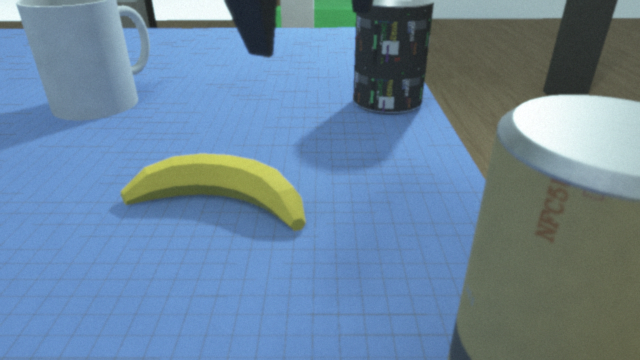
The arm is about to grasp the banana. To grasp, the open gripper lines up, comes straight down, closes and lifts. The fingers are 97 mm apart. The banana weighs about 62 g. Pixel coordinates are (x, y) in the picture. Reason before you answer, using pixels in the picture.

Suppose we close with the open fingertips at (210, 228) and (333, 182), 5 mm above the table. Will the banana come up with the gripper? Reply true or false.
Way in: clear.
The fingers overlap it by 19 mm from their tips.
Width at the pads: 27 mm
Once gripped, the pads press on it about 10° from head-on.
Weight: about 62 g
Center of mass: (222, 182), 44 mm horizontally from the middle of where it's gripped
The pads can hold that.
Answer: true
